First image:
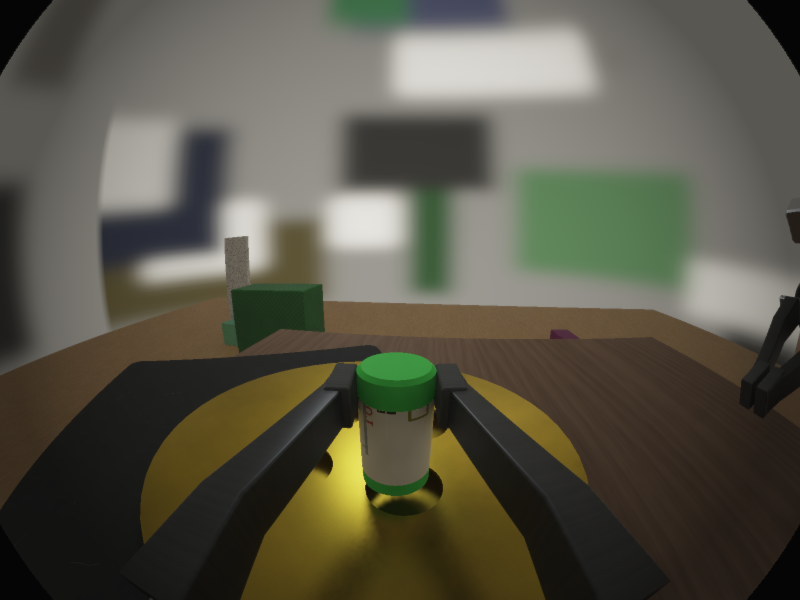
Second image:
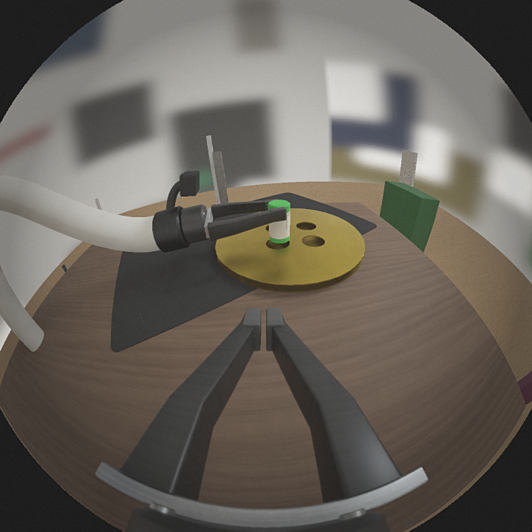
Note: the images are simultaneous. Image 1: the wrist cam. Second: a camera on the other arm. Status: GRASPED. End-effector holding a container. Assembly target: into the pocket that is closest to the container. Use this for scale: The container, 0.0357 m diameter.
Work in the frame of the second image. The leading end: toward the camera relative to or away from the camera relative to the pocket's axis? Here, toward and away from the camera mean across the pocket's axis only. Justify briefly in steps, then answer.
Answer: The second image: leading end at (279, 239), pocket at (277, 243)
The first image: leading end at (395, 475), pocket at (404, 486)
Let g be the gap along the axis, d the offset away from the second image's camera, and s the offset to the right in the second image
s ≈ 3.3 mm
In the second image it looks 6.8 mm out along the axis: 0.86 g + 0.5 d = 6.8
In the first image it looks -4.7 mm across the axis (right is positive): -0.98 d + 0.22 s = -4.7
Solving: g = 4.7 mm, d = 5.5 mm
So: away
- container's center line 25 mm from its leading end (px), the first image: (395, 441)
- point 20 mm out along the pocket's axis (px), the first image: (404, 461)
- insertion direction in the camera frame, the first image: [0.00, 0.98, 0.19]
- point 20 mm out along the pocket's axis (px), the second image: (277, 233)
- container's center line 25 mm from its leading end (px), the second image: (279, 226)
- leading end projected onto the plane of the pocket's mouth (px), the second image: (279, 241)
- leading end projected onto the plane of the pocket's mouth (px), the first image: (395, 480)
